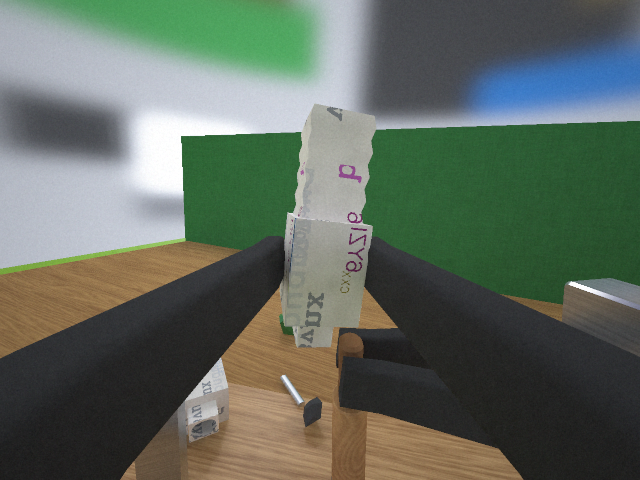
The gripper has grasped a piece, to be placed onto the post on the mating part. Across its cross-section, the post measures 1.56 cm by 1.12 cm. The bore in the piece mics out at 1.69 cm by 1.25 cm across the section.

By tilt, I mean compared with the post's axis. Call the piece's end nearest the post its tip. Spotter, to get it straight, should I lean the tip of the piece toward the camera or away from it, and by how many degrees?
Away from the camera, 2.6°
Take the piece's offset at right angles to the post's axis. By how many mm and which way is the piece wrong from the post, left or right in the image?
19.4 mm left
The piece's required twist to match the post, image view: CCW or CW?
CW
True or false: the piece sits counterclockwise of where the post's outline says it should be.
True.
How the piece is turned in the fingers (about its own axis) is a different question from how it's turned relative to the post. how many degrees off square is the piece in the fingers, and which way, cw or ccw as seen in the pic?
12.1° ccw
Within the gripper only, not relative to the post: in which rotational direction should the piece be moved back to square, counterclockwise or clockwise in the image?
Clockwise
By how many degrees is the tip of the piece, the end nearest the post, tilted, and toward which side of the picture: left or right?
6.6° to the left
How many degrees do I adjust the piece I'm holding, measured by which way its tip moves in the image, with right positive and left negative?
6.6°
